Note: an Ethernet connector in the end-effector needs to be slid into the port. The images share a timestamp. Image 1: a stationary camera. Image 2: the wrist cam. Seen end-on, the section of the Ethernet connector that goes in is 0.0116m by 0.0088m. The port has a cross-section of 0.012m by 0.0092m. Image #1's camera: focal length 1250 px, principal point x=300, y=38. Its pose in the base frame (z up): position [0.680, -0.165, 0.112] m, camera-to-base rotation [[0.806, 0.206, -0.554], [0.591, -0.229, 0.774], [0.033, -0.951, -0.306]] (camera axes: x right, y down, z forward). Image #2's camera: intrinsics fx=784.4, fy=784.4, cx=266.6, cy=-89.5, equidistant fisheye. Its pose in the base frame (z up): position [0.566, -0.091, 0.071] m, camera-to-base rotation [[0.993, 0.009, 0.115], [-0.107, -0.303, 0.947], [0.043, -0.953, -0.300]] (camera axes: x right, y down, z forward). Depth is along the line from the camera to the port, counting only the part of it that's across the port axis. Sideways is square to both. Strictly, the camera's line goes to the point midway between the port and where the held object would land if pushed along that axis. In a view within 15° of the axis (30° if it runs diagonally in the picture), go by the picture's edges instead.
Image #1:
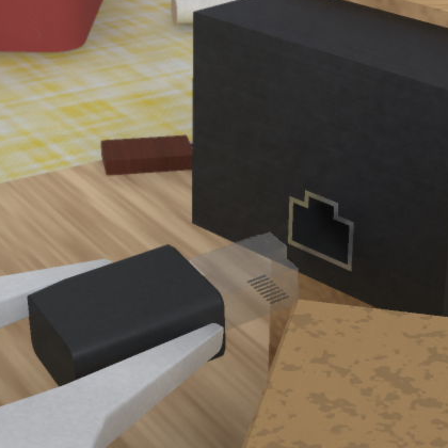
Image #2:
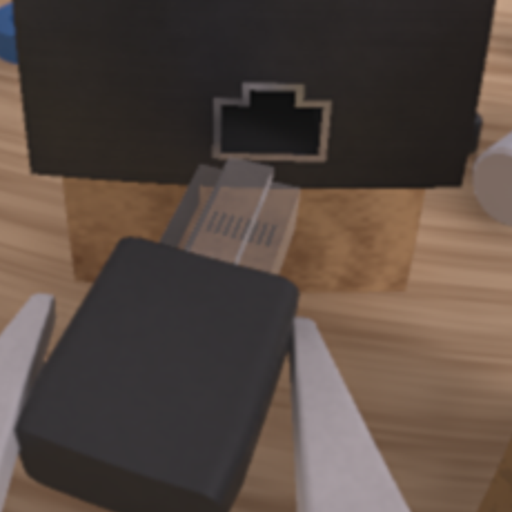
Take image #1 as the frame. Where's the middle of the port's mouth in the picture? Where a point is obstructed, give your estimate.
x=320, y=233

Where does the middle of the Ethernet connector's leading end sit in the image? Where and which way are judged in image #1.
x=279, y=267

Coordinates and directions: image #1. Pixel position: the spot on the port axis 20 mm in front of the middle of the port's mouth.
x=233, y=275

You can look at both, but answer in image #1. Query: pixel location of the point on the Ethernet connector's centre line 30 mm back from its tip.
x=108, y=330

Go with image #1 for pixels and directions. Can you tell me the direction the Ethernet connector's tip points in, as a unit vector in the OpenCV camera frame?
[0.84, -0.22, 0.50]

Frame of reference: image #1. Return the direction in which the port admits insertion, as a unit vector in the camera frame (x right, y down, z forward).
[0.66, -0.21, 0.72]

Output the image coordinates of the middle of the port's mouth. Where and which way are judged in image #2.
x=271, y=130

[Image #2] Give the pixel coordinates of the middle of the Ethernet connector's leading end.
x=248, y=196

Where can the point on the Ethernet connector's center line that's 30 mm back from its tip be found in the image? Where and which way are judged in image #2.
x=153, y=408

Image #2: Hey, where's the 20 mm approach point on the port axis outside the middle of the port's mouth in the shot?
x=274, y=242

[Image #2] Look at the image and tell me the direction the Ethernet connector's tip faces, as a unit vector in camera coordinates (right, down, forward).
[0.26, -0.36, 0.90]

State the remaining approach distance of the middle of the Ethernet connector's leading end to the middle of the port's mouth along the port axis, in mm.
6.9 mm

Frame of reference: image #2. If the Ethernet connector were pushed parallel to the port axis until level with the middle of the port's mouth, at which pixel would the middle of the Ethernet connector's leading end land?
x=248, y=161

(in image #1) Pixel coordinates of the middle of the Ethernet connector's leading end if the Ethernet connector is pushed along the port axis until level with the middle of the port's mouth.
x=307, y=253

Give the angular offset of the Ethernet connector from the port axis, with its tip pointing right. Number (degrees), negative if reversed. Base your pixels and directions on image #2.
15.9

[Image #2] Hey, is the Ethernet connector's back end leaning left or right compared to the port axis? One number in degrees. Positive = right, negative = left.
-15.9

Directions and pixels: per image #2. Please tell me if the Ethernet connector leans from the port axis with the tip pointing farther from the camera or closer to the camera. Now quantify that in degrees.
closer, 4.3 degrees

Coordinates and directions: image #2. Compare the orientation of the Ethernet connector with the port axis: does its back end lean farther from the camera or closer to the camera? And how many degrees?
farther, 4.3 degrees

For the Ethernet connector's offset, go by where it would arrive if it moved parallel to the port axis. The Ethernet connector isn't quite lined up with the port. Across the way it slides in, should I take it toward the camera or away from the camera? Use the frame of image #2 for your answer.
toward

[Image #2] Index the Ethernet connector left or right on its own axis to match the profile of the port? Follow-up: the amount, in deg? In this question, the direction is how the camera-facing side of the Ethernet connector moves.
left, 2.9 degrees

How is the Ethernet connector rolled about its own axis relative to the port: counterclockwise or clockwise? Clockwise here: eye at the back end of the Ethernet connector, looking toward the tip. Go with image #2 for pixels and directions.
clockwise
